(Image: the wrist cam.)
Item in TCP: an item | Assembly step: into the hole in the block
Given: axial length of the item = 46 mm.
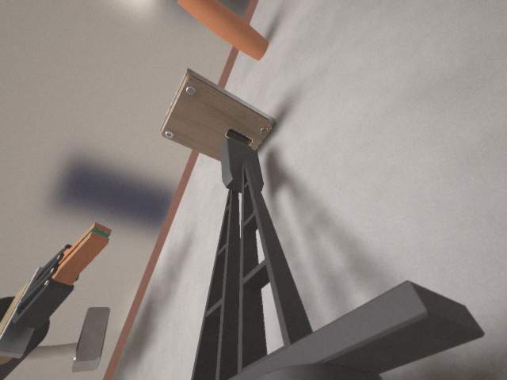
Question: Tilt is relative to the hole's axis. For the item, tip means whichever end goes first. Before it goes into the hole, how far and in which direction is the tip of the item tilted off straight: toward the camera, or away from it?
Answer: 4° toward the camera
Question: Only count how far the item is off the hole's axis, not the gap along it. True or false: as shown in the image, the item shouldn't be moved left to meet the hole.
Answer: True
